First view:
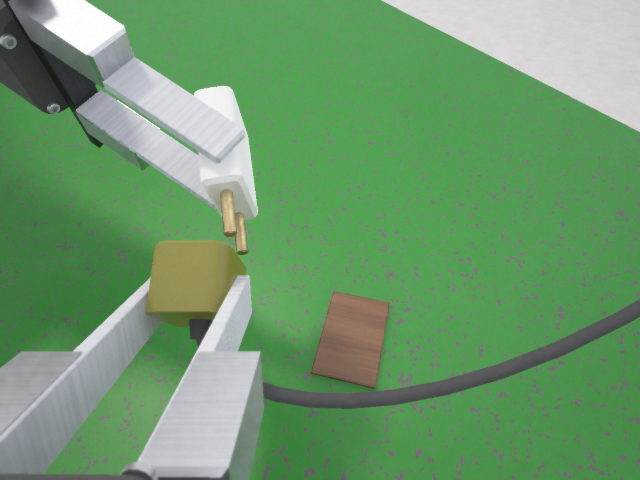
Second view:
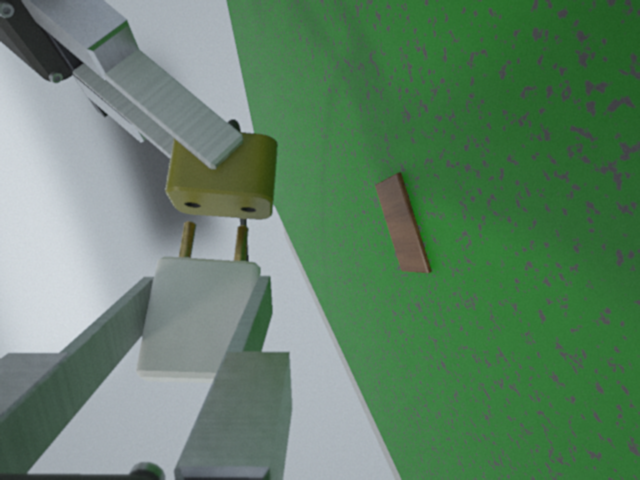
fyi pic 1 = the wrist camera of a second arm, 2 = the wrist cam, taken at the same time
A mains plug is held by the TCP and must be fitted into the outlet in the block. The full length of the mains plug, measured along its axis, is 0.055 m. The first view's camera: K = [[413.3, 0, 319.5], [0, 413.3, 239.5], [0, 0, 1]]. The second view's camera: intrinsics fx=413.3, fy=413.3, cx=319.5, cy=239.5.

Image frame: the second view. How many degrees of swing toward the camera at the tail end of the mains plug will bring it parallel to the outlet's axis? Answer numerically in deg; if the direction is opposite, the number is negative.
-10
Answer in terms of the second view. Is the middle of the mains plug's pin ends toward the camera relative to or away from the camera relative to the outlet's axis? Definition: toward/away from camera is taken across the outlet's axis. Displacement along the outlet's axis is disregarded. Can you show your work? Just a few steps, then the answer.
The second view: leading end at [217, 225], outlet at [220, 207]
The first view: leading end at [237, 244], outlet at [207, 255]
Let g be the gap along the axis, d the offset away from the second view's camera, and s the offset to the right in the second view
s ≈ -0.6 mm
In the second view it looks 6.6 mm out along the axis: 0.94 g + 0.33 d = 6.6
In the first view it looks 9.5 mm across the axis (right is positive): 0.9 d + 0.43 s = 9.5
Solving: g = 3.2 mm, d = 10.8 mm
=> away
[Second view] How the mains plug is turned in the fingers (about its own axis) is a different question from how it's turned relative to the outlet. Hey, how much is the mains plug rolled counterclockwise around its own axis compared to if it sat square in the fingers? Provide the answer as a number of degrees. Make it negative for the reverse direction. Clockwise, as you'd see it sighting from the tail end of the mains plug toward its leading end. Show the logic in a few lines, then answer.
Across its leading end, its midline runs from [184, 222] to [248, 227]
Square in the fingers, that would run from [185, 225] to [248, 224]
So it's rolled about 10° clockwise
=> -10
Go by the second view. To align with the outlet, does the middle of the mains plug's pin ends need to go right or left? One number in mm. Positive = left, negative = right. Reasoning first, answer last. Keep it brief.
Leading end at [217, 225], outlet at [220, 207]
Gap along the axis ≈ 3.2 mm
Pushed straight in, it lands at [218, 216]
Its miss has a component of 1.6 px left
Scale that way ≈ 2.87 px/mm
Offset = 1.6 / 2.87 = 0.6 mm
=> -0.6
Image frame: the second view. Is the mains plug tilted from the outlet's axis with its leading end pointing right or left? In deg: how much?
right, 1°
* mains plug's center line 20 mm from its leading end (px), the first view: [231, 193]
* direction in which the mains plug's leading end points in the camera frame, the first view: [0.17, 0.92, -0.35]
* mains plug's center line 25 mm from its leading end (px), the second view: [208, 289]
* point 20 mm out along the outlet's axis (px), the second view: [214, 263]
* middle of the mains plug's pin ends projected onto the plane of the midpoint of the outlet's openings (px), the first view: [236, 253]
